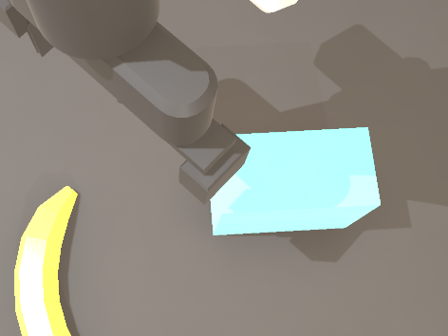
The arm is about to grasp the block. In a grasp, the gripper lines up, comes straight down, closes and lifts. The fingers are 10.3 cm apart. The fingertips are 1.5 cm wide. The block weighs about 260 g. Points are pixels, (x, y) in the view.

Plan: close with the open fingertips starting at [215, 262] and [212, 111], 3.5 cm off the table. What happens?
It's held firmly, and lifts cleanly.
